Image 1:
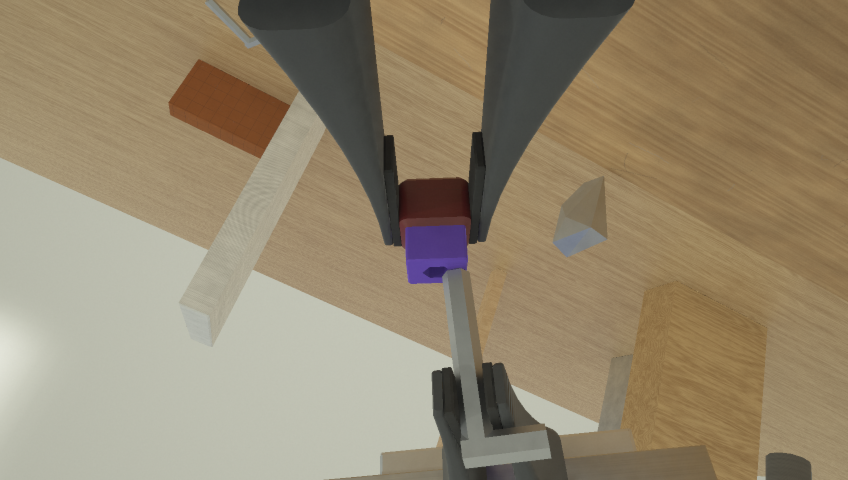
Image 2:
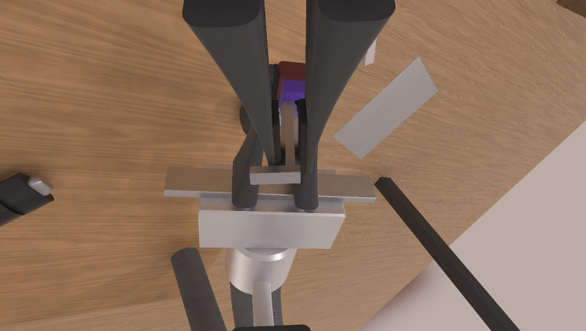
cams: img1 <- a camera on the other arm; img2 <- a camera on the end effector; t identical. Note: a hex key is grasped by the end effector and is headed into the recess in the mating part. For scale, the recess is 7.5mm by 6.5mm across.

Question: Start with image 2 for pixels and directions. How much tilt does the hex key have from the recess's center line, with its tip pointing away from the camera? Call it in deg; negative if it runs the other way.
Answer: +2
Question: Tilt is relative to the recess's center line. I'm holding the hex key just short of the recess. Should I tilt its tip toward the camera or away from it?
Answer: Toward the camera.
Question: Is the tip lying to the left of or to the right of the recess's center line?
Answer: Left
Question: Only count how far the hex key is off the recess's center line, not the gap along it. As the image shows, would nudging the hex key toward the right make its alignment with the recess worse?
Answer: No
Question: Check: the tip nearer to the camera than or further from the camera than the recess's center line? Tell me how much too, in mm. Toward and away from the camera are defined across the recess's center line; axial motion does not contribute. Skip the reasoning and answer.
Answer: Nearer, 1.3 mm
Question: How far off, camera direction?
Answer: 1.3 mm too close to the camera.
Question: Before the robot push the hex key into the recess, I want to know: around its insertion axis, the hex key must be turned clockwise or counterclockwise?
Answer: Clockwise
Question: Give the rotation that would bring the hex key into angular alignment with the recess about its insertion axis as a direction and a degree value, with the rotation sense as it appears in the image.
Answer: clockwise 11 deg
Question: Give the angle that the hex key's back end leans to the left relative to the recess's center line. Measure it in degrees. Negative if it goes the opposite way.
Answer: +4
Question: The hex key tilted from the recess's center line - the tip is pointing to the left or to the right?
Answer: Right
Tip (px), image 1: [455, 272]
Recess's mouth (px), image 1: [436, 272]
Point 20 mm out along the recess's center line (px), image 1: [440, 349]
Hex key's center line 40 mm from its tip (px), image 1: [478, 439]
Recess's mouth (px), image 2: [298, 105]
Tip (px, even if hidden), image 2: [288, 105]
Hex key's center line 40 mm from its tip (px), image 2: [290, 170]
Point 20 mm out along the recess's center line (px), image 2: [303, 135]
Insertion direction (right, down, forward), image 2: [-0.08, -0.73, 0.68]
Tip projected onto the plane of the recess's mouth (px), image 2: [288, 105]
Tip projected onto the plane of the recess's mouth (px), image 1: [455, 271]
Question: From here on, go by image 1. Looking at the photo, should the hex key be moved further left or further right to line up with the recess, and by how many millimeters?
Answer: Further left, 4.7 mm
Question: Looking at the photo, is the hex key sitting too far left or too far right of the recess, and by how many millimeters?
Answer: Too far right, 4.7 mm
